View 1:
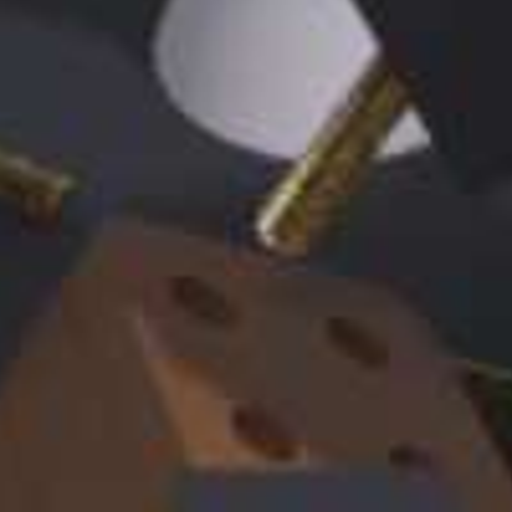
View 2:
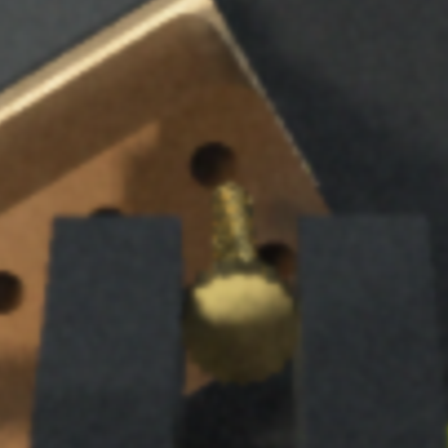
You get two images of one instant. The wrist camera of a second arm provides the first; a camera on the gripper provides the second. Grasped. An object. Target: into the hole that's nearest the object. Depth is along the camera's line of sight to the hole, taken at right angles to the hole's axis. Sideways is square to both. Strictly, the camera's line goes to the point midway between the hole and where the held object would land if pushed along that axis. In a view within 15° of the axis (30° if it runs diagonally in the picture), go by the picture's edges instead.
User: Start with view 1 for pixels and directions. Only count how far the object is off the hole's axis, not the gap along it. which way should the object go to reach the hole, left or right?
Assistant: left

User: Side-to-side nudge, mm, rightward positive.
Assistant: -2.1 mm

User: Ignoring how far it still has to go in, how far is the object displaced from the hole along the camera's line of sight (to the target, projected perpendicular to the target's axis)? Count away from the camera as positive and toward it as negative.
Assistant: +1.4 mm

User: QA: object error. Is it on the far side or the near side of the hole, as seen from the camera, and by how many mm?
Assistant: Far side, 1.4 mm

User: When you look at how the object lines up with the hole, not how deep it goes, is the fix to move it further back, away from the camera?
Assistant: No

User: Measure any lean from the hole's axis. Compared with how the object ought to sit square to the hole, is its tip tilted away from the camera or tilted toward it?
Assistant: Away from the camera
